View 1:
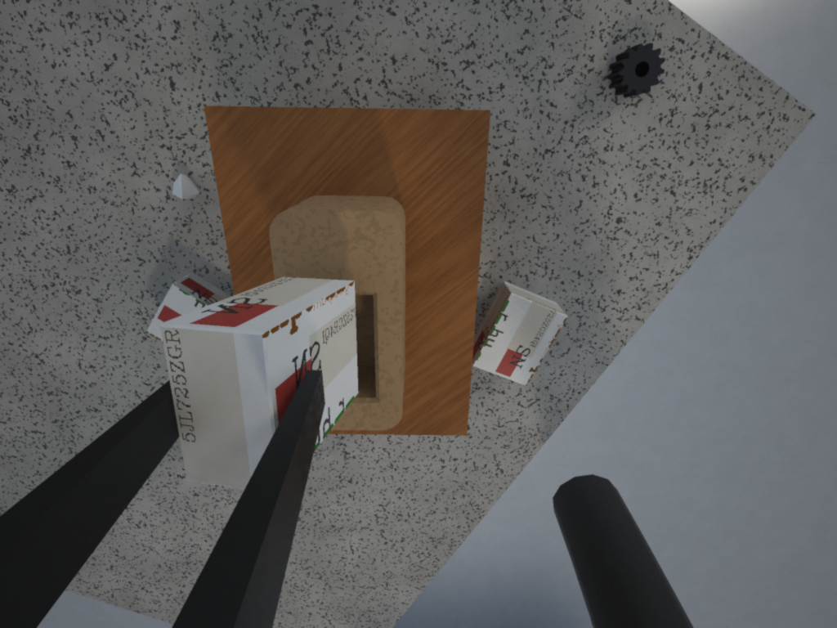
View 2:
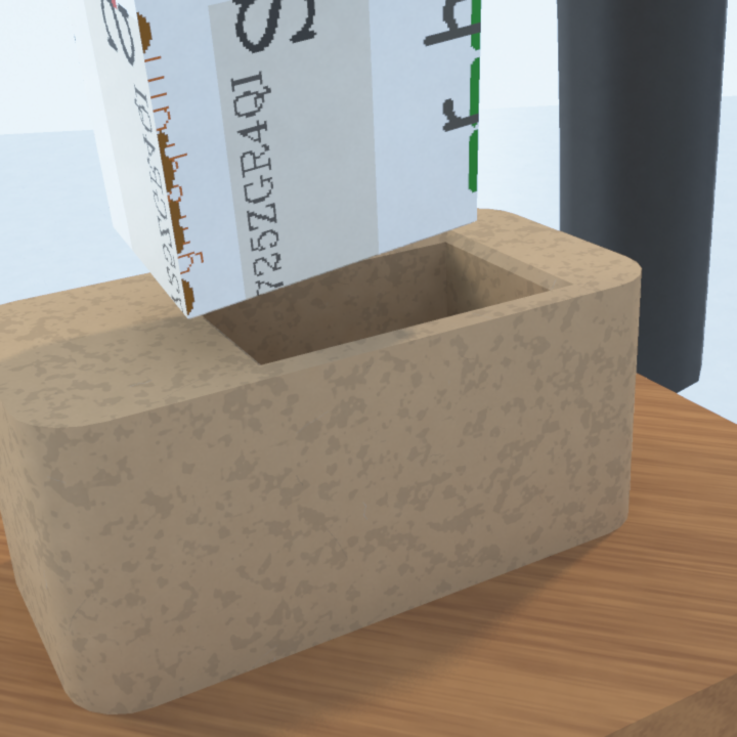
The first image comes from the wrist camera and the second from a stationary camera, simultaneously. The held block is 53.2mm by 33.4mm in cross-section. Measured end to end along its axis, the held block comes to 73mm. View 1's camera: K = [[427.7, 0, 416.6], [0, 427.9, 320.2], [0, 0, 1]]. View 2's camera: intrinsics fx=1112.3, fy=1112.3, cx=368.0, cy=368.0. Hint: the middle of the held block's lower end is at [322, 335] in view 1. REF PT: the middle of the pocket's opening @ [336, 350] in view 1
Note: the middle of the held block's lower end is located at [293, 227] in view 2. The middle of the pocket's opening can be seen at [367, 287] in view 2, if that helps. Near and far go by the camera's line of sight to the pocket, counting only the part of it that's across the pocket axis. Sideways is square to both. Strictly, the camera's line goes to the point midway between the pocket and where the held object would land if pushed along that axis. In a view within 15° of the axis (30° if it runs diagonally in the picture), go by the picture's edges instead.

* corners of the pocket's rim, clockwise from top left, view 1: [291, 295], [372, 296], [375, 400], [302, 399]
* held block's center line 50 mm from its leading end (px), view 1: [263, 381]
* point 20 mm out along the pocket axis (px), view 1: [328, 370]
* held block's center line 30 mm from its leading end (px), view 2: [278, 59]
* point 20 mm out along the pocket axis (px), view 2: [361, 181]
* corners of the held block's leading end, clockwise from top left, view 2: [119, 230], [376, 153], [470, 223], [190, 318]
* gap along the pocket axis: 15.2 mm
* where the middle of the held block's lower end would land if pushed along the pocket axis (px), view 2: [300, 309]
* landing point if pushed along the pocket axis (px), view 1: [328, 322]
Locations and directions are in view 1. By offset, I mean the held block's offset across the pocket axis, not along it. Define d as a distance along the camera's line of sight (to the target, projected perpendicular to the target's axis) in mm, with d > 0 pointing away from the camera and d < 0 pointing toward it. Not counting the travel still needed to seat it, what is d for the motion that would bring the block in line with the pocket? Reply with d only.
12.7
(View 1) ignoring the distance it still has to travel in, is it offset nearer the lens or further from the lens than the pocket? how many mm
nearer the lens, 12.7 mm
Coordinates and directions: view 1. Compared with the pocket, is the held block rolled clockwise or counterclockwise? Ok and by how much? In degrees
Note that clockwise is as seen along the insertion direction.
counterclockwise, 0.8 degrees
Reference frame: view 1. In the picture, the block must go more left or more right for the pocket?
More right
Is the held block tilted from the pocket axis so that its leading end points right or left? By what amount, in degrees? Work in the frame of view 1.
right, 13.1 degrees
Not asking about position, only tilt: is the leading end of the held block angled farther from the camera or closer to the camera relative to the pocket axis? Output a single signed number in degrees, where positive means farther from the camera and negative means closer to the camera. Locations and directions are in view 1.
0.5
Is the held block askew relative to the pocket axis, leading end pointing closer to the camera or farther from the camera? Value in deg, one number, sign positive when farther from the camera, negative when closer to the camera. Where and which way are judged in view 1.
0.5
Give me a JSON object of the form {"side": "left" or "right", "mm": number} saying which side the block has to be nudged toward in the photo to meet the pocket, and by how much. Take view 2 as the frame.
{"side": "right", "mm": 12.4}
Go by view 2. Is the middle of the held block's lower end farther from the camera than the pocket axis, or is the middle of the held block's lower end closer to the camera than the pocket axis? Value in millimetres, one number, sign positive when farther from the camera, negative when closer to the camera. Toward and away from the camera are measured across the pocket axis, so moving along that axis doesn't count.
-9.0
